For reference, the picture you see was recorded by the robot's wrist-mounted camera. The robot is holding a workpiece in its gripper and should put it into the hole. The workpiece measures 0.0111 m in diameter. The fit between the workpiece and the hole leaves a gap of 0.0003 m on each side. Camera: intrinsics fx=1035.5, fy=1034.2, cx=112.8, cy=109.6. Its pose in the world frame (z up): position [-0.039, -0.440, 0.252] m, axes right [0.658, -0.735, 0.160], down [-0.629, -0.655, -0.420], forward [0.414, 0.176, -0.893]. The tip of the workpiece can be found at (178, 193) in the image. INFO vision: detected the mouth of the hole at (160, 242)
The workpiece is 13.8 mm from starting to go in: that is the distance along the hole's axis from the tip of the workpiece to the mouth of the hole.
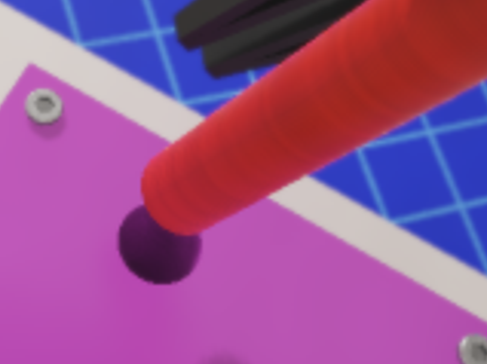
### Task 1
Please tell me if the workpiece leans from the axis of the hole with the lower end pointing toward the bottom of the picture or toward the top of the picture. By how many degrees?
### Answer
Up, 3 deg

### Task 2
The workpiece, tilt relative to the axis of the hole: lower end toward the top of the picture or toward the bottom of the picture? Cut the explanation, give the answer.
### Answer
Up

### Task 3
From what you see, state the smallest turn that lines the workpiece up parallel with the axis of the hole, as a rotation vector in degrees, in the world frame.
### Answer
[-12, -7, 0]

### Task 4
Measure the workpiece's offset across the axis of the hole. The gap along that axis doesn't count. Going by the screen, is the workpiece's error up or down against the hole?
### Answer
The error is up on the screen.

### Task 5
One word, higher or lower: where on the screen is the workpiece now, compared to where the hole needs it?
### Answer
higher

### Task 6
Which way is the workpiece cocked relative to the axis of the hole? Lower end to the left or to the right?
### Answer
Left

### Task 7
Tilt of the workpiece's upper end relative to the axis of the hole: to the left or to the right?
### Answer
Right
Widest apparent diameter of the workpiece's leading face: 73 px
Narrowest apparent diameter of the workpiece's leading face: 62 px
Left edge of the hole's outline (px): (117, 240)
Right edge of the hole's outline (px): (202, 244)
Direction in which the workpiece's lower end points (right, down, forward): [-0.39, 0.35, 0.85]
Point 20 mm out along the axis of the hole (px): (193, 191)
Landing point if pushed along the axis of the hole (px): (156, 228)
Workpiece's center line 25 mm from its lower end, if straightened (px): (230, 109)
